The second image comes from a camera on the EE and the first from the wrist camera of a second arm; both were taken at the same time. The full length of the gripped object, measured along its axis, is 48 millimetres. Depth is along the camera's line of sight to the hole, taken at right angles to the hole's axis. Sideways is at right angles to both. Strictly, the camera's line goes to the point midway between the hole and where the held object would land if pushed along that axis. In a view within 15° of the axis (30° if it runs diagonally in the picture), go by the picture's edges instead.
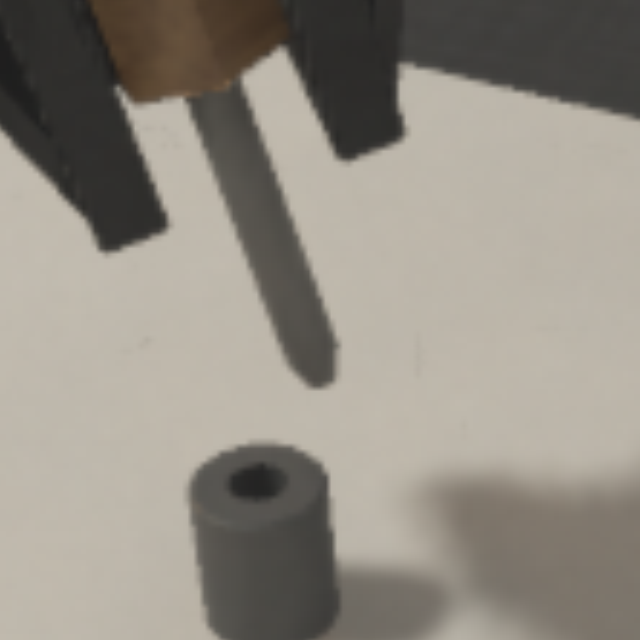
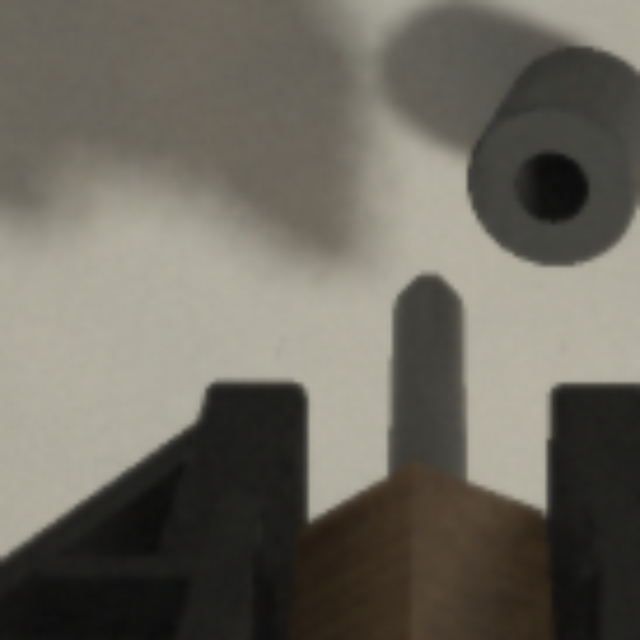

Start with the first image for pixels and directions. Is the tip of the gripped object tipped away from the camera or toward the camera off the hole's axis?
toward

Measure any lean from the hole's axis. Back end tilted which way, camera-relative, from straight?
Away from the camera.

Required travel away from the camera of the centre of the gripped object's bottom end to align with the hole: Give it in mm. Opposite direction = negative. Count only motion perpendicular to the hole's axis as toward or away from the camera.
-7.5

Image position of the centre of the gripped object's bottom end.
(322, 380)

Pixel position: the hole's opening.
(257, 482)

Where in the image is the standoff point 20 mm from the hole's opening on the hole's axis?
(233, 279)

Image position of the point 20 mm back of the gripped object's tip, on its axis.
(244, 172)

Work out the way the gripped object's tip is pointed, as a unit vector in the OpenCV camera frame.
[0.28, 0.75, 0.60]

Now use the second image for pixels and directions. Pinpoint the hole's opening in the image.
(551, 187)

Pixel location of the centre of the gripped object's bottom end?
(428, 288)

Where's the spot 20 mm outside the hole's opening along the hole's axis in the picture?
(496, 301)

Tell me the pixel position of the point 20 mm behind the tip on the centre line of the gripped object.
(427, 464)

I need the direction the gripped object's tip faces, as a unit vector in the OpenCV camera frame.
[-0.01, -0.47, 0.88]

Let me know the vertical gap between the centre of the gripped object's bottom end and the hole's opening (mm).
4.4

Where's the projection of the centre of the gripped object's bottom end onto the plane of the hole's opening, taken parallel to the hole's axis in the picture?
(442, 264)

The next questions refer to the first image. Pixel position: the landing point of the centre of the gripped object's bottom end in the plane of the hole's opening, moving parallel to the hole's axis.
(326, 422)

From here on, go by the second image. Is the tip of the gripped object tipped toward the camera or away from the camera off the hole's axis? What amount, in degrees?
3 degrees toward

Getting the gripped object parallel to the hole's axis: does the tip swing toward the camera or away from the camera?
away
